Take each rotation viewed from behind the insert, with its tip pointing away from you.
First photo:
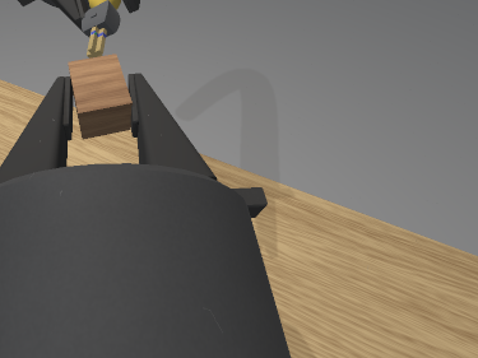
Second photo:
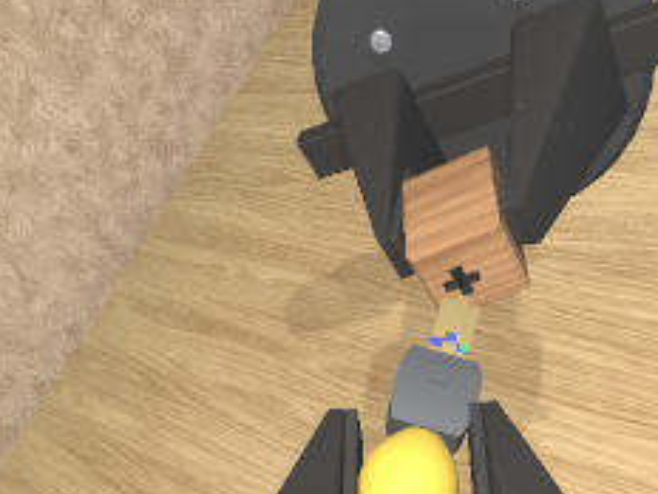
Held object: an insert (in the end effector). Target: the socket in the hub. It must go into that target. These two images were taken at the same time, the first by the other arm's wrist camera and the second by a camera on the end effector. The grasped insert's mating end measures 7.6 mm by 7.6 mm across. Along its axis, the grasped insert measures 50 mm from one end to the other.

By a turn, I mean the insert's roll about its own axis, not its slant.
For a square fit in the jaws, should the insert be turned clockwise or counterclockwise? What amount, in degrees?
Counterclockwise, 10 degrees

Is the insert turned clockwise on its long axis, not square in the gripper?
Yes

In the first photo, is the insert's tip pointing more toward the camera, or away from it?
Toward
